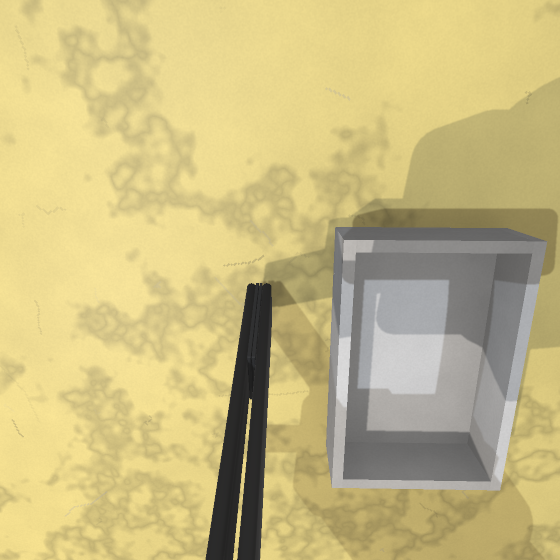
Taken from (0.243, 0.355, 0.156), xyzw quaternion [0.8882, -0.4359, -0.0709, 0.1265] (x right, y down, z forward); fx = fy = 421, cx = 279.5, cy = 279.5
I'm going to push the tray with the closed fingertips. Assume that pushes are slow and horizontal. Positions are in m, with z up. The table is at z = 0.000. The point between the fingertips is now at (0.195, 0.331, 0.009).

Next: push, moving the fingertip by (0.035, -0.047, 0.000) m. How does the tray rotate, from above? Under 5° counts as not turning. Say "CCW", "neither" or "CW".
CW

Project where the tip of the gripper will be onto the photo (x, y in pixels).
(419, 304)

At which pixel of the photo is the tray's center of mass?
(415, 355)

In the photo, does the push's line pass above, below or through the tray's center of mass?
Above it

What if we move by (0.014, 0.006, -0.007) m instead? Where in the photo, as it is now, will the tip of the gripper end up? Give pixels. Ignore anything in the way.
(269, 258)

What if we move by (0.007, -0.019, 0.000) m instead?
(313, 317)

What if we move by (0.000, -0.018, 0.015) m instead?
(298, 347)

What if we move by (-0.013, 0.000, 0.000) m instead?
(238, 328)

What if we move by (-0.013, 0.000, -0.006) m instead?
(241, 321)

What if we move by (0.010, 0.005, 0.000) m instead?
(265, 273)

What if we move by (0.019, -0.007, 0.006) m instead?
(308, 278)
